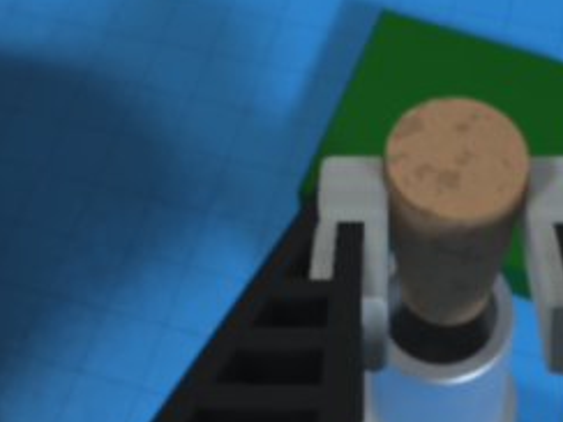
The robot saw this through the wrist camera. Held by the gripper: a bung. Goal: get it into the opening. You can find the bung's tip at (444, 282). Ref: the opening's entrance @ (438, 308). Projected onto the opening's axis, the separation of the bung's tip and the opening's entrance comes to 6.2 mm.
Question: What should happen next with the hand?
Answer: Swing the bung's back end 2° toward the viewer, pivoting on its tip. Shift the bung 1 mm to the left and 1 mm toward the viewer. Then slide it straight in.
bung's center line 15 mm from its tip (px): (450, 222)
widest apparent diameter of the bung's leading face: 92 px
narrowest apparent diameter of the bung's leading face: 83 px
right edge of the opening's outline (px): (497, 312)
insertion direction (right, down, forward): [0.07, 0.68, 0.73]
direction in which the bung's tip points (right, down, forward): [0.04, 0.70, 0.71]
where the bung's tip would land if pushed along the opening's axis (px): (443, 302)
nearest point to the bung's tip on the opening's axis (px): (439, 287)
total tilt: 3°
